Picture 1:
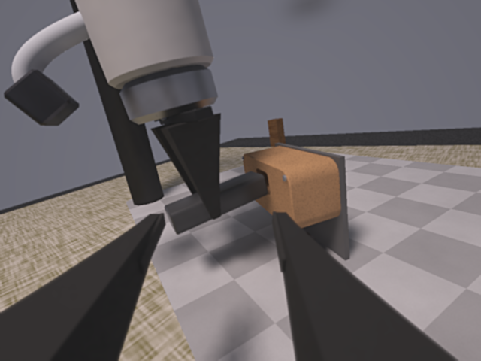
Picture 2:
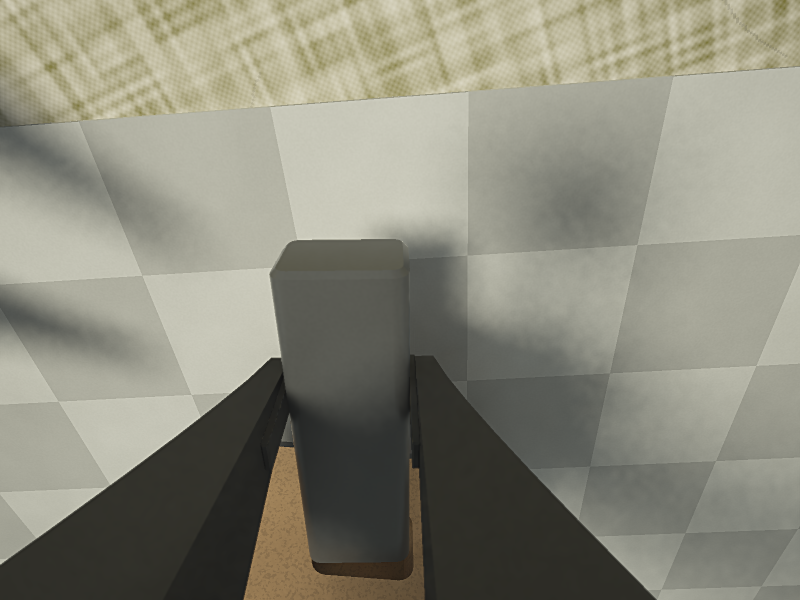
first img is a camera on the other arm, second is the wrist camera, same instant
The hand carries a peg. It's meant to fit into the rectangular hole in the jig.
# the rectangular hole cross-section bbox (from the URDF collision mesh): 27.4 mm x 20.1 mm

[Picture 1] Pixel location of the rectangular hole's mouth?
[262, 181]
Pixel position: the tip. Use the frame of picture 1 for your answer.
[259, 182]
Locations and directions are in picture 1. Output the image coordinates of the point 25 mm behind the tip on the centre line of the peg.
[234, 192]
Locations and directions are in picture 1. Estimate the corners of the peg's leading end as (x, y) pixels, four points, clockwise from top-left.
[251, 171], [264, 175], [268, 193], [255, 187]
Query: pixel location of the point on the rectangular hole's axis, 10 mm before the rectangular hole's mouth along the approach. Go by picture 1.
[252, 183]
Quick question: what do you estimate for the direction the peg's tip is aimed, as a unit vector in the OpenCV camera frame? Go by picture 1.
[0.86, -0.36, 0.35]
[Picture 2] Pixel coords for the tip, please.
[361, 533]
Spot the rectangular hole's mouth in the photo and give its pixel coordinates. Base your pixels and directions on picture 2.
[364, 540]
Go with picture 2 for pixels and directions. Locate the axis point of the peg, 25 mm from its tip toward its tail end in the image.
[356, 466]
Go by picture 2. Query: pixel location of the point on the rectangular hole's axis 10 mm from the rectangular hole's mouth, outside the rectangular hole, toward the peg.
[367, 519]
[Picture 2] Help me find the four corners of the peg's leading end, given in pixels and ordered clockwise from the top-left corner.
[321, 508], [404, 507], [405, 560], [313, 561]
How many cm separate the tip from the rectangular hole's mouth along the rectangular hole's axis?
0.37 cm
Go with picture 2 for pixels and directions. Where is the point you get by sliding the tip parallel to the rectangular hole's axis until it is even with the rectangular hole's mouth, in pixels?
[359, 540]
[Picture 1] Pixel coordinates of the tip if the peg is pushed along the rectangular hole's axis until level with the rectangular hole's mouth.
[263, 181]
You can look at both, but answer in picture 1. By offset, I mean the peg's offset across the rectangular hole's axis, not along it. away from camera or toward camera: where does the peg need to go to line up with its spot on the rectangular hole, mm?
away from camera, 1.2 mm
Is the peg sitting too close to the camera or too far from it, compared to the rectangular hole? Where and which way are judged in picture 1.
Too close
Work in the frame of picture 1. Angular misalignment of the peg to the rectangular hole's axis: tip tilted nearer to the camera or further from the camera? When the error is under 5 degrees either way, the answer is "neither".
further
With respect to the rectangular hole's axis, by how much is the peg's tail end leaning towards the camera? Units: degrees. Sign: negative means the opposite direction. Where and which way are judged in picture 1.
6
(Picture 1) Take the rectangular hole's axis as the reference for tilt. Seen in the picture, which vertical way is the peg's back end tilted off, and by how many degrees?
Down, 8°
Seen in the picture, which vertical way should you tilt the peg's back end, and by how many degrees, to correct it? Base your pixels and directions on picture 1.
Up, 8°
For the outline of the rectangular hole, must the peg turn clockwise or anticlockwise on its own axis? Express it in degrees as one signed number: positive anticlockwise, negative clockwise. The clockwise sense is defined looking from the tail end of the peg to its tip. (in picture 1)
0
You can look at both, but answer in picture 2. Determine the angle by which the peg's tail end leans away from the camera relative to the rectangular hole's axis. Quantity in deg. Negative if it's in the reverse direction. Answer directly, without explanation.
5
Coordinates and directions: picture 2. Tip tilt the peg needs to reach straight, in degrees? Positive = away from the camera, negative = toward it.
+5°
